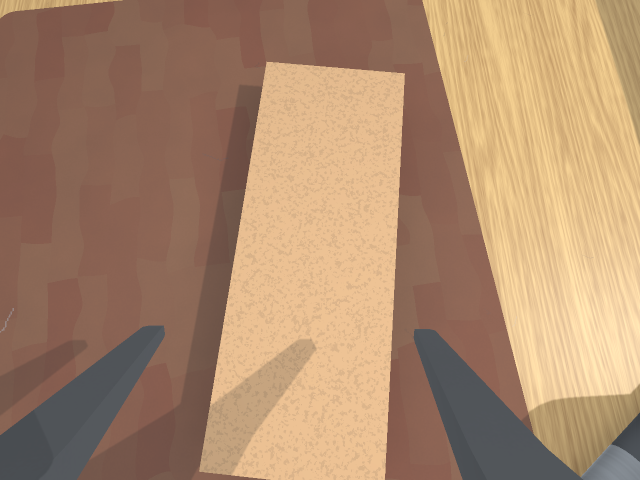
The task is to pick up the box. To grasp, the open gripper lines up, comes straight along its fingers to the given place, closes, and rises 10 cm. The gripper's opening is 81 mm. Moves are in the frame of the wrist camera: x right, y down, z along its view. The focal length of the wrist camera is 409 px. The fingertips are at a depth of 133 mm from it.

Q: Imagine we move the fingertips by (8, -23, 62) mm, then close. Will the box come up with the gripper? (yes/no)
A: yes

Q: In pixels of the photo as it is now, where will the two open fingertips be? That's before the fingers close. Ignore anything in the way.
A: (230, 253) and (400, 255)

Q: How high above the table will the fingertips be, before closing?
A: 14 mm

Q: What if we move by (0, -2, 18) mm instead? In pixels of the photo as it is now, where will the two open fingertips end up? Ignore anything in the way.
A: (183, 312) and (402, 315)

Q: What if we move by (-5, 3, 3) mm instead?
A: (154, 336) and (397, 339)

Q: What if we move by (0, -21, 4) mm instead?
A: (168, 266) and (411, 269)
